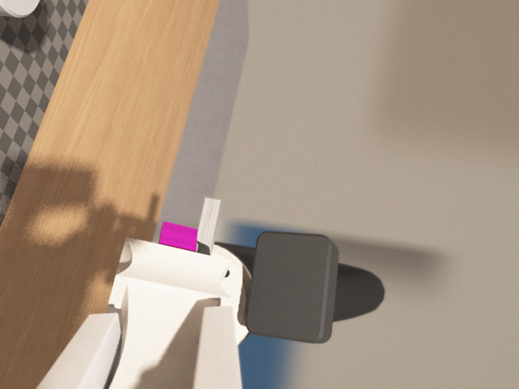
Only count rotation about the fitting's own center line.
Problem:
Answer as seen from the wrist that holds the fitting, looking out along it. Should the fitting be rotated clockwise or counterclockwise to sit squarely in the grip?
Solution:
counterclockwise
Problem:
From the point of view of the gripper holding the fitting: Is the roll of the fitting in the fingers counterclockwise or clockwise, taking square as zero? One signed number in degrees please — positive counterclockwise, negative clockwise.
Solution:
-21.9
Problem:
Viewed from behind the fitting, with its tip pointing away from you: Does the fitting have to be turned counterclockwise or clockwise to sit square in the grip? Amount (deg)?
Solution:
21.9° counterclockwise
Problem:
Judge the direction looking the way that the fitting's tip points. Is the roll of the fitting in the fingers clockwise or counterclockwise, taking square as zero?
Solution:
clockwise
